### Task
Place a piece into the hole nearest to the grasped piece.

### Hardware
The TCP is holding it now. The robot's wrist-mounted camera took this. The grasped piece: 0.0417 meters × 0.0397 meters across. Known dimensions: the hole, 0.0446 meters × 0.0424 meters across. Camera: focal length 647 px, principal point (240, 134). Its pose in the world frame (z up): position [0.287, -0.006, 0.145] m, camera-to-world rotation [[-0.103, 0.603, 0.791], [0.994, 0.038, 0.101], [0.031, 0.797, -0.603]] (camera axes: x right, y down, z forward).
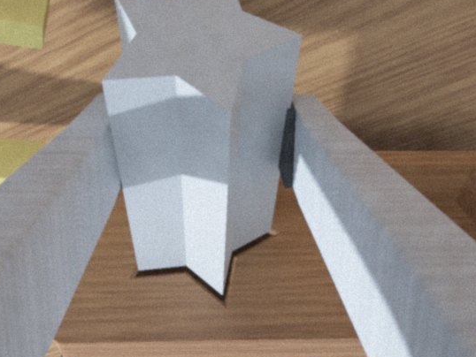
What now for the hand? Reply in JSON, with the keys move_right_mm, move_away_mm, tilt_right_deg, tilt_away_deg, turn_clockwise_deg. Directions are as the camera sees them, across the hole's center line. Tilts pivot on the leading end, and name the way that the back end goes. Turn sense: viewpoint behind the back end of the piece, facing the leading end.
{"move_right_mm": 0.0, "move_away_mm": -0.3, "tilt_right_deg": 0, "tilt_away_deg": 0, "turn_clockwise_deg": 0}
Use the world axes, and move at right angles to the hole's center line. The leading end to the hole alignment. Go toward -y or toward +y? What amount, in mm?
0.0 mm
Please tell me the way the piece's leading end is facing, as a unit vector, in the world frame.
[1.00, 0.06, 0.00]
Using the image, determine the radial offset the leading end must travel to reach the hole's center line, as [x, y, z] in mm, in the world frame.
[0.0, 0.0, 0.3]
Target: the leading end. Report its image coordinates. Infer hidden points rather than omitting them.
(199, 230)
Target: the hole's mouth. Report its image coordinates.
(199, 233)
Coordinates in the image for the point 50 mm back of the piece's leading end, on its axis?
(197, 132)
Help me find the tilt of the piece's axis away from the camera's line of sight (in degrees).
29 degrees
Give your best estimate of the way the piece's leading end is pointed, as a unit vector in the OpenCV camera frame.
[-0.04, 0.60, 0.80]
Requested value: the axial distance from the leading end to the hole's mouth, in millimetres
1.1 mm
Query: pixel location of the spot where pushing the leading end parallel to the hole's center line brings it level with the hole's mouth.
(199, 232)
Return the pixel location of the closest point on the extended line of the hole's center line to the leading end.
(199, 231)
